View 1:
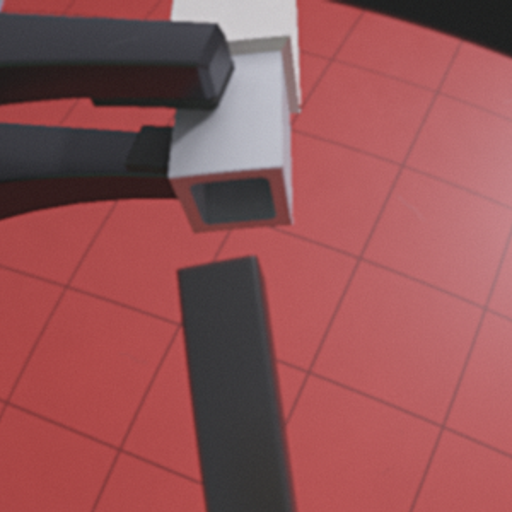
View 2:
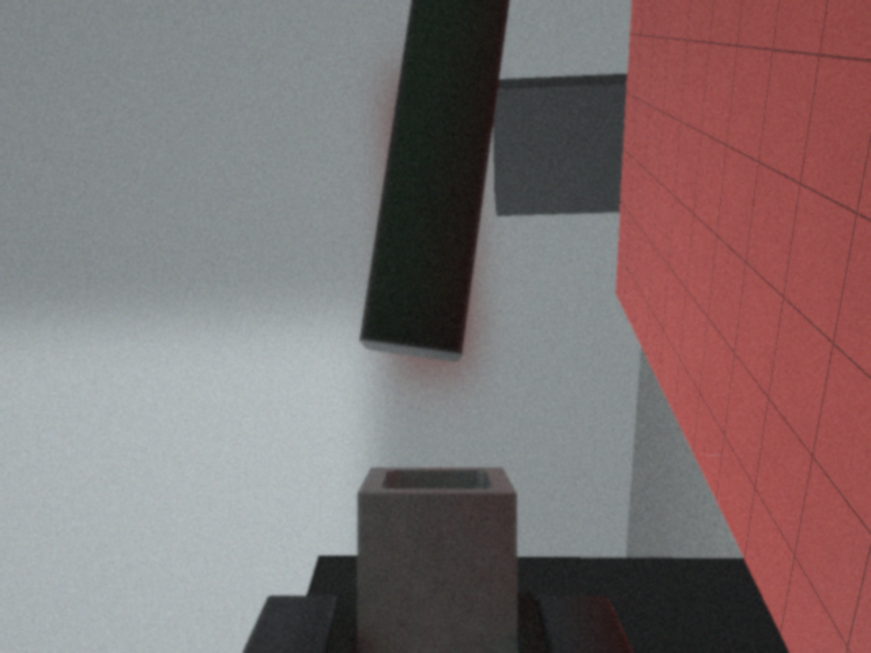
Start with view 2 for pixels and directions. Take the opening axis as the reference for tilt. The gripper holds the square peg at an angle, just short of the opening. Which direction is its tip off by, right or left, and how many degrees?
Left, 8 degrees

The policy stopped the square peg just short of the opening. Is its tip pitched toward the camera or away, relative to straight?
Its tip is pitched toward the camera.

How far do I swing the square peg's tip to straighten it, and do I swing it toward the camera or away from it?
6°, away from the camera

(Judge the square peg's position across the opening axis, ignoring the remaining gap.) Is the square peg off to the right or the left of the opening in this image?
The left

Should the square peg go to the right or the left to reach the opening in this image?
The right

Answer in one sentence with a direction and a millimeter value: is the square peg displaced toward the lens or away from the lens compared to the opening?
It is displaced 1 mm toward the lens.

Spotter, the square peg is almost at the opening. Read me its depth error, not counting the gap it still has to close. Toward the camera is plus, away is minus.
+1 mm
